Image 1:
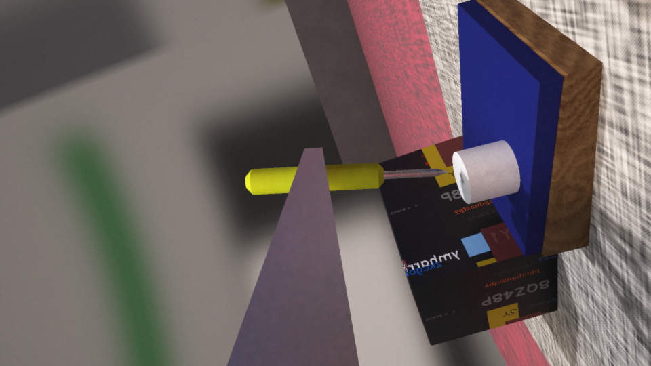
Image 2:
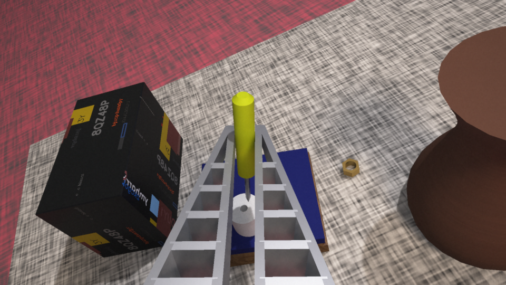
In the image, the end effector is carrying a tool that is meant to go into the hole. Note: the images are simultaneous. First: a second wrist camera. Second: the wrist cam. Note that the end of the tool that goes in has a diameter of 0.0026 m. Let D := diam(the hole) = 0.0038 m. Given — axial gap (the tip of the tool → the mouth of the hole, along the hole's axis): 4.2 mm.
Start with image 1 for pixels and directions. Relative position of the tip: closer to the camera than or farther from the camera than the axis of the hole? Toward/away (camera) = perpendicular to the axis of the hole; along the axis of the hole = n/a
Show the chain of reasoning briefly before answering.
Image 1: tip at (447, 171), hole at (461, 178)
Image 2: tip at (248, 201), hole at (243, 208)
Let g be the gap along the axis, d the offset away from image 1's camera, and s the offset downward in image 1
s ≈ -3.1 mm
In image 1 it looks 3.8 mm out along the axis: 0.97 g + 0.22 d = 3.8
In image 2 it looks 2.2 mm out along the axis: 0.51 g + 0.77 d - 0.37 s = 2.2
Solving: g = 4.2 mm, d = -1.4 mm
Answer: closer

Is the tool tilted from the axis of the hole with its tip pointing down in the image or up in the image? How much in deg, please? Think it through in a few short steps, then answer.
Tip at (447, 171)
50 mm back along its center line: (296, 179)
If it were straight, that would be at (301, 208)
The difference has a component of 29.0 px up in the image
At about 2.97 px/mm, that's 29.0 / 2.97 = 9.8 mm
Its back end leans asin(9.8 / 50) = 11° that way, so its tip points down in the image
Answer: 11 degrees down

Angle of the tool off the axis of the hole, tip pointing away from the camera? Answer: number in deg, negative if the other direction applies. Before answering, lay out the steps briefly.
If it were straight, the tool would be seen about 79° from end-on
It's seen about 78° from end-on
Its back end leans 79 - 78 = 1° closer to the camera, so its tip points farther from the camera
Answer: 1

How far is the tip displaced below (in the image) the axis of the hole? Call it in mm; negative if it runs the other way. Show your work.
Tip at (447, 171), hole at (461, 178)
Gap along the axis ≈ 4.2 mm
Pushed straight in, it lands at (460, 168)
Its miss has a component of 9.5 px up in the image
Scale that way ≈ 3.02 px/mm
Offset = 9.5 / 3.02 = 3.1 mm
Answer: -3.1
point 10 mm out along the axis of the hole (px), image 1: (432, 185)
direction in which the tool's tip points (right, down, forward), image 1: [1.00, -0.05, -0.05]
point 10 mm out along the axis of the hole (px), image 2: (239, 198)
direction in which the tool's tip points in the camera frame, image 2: [0.02, 0.73, 0.68]
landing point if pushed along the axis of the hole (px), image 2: (249, 205)

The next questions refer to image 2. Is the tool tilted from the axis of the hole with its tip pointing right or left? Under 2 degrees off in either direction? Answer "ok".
left

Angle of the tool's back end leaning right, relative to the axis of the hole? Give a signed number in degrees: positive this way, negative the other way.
10

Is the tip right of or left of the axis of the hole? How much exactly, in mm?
3.5 mm right

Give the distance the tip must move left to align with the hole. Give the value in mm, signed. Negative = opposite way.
3.5
